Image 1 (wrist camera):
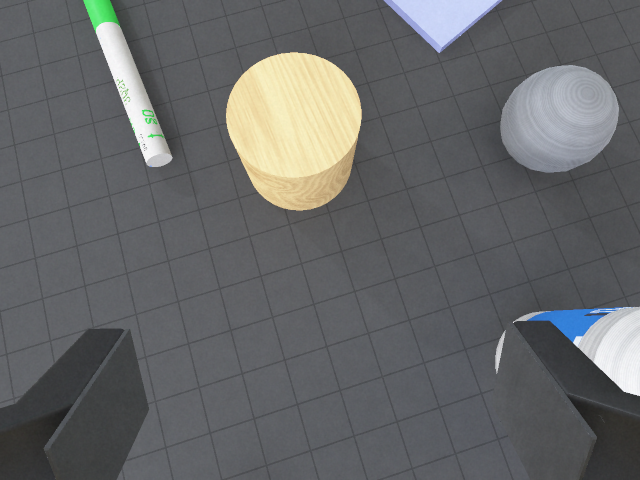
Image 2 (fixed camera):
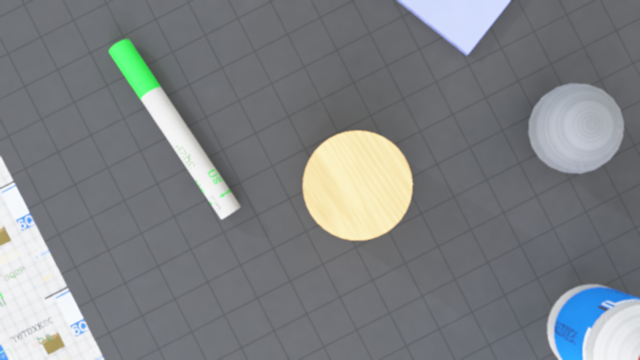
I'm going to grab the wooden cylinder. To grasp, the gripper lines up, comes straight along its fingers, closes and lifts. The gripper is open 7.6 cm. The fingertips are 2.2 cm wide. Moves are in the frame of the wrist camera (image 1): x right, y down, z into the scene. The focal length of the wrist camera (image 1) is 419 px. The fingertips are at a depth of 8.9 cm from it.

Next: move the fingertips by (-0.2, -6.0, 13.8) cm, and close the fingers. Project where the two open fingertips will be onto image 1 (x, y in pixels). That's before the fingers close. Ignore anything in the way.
(246, 180) and (386, 178)

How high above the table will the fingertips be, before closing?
4.0 cm

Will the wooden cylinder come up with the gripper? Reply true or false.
false
